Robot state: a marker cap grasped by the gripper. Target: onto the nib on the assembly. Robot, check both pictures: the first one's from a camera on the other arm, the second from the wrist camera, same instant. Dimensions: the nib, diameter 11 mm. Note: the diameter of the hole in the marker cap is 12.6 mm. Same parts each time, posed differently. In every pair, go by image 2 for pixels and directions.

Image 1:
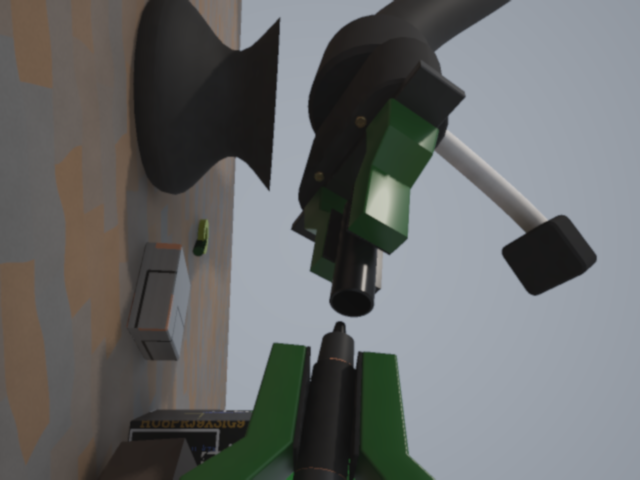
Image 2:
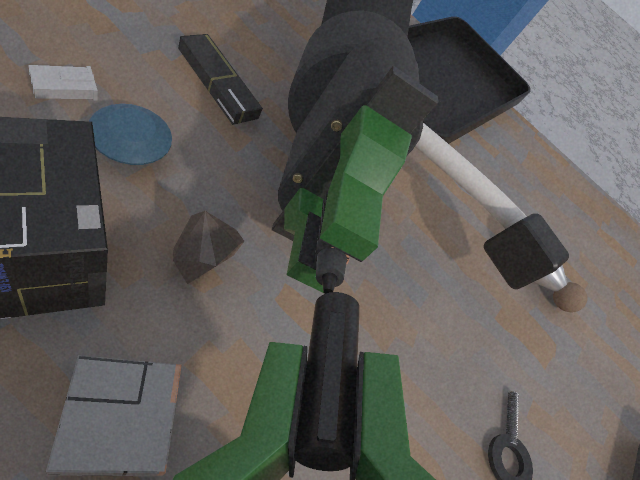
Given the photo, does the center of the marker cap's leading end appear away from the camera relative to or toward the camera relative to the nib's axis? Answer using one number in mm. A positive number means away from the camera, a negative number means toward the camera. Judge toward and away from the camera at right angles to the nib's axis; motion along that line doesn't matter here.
-1

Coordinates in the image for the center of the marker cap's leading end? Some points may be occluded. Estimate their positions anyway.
[337, 306]

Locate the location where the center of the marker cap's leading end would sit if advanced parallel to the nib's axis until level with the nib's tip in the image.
[338, 290]

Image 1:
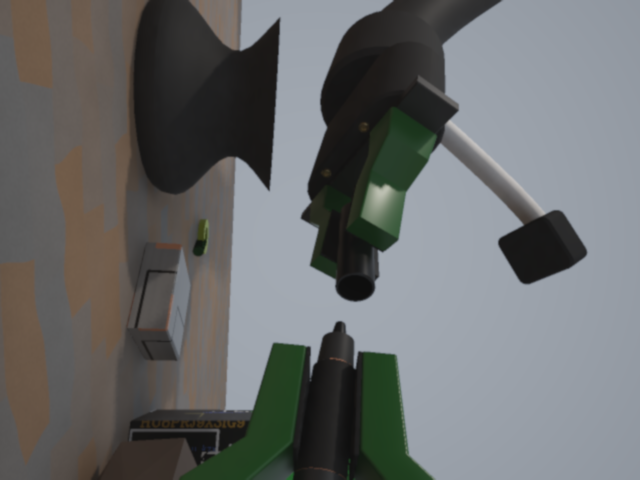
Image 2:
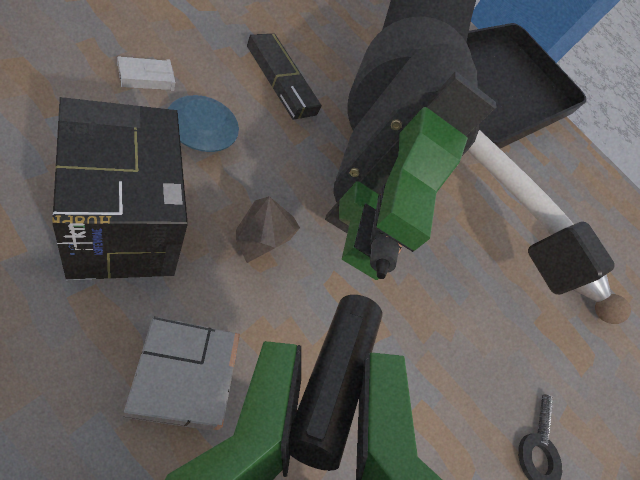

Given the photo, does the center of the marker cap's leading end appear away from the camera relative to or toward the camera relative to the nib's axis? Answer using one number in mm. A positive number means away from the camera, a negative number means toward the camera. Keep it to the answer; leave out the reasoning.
-7

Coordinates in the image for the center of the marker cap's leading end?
[360, 309]

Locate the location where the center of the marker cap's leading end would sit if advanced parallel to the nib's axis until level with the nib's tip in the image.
[369, 260]
